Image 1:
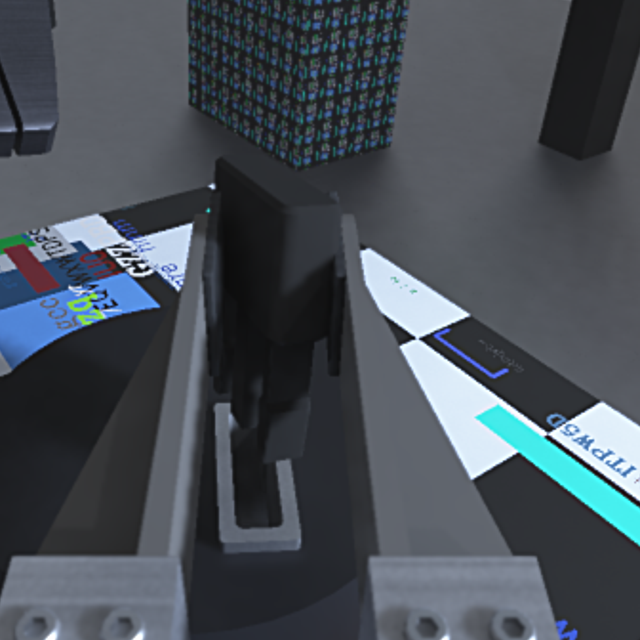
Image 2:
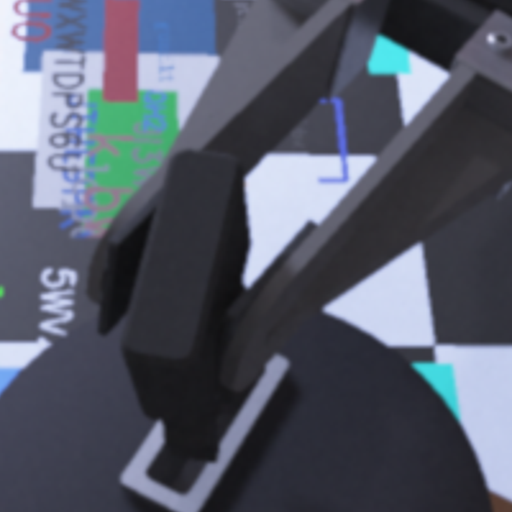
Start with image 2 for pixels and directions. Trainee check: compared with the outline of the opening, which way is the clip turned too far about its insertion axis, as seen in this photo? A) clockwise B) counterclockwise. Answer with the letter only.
B
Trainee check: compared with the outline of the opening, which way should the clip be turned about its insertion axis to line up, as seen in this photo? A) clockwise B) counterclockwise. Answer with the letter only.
A
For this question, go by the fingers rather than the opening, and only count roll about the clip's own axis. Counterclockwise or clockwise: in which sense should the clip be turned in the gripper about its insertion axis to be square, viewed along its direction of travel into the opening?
Clockwise
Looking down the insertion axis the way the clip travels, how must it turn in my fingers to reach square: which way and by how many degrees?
Clockwise, 22 degrees
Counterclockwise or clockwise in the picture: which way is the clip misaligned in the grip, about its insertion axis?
counterclockwise
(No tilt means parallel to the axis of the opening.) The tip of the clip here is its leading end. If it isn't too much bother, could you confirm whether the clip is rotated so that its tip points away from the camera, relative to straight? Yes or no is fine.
Yes
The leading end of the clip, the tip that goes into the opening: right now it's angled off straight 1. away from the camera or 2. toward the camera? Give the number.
1
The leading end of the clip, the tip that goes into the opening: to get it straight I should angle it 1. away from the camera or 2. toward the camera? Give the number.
2
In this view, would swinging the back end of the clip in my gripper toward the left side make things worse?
Yes
